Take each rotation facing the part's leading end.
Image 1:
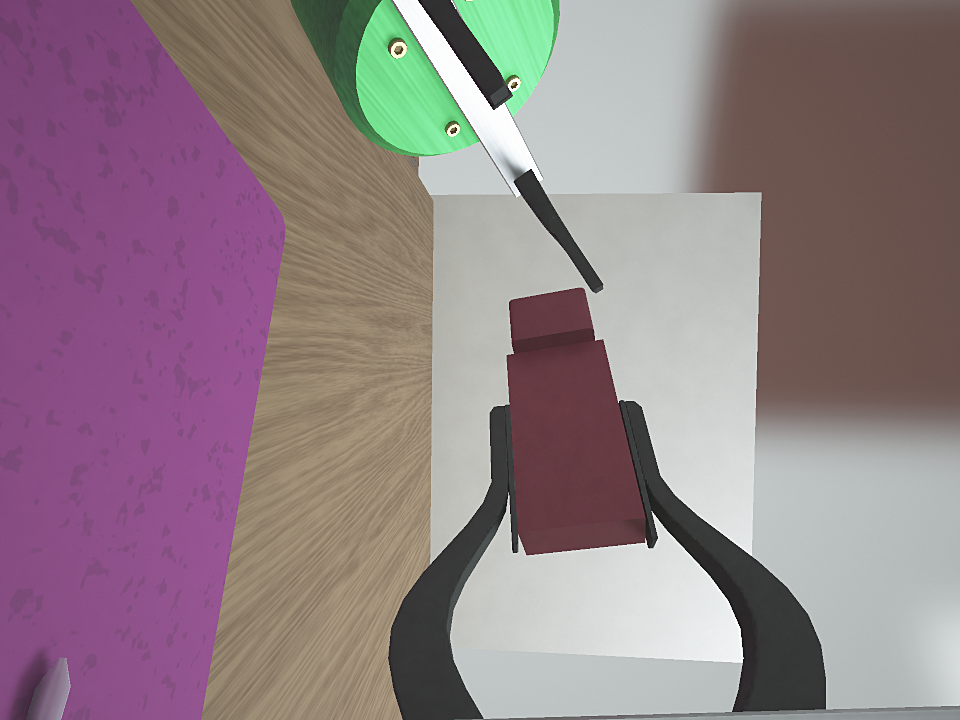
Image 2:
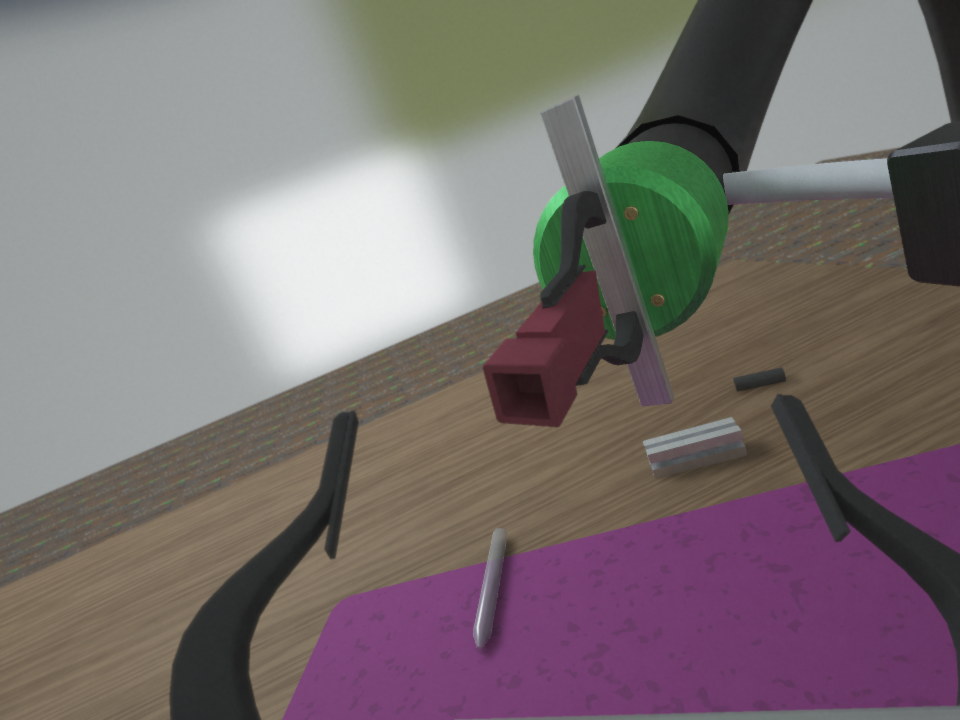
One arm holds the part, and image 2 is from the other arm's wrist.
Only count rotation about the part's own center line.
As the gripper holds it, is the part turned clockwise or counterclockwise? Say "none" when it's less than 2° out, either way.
Clockwise
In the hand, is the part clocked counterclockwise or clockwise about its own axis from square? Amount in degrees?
10° clockwise
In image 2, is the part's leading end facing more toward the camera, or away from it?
Toward
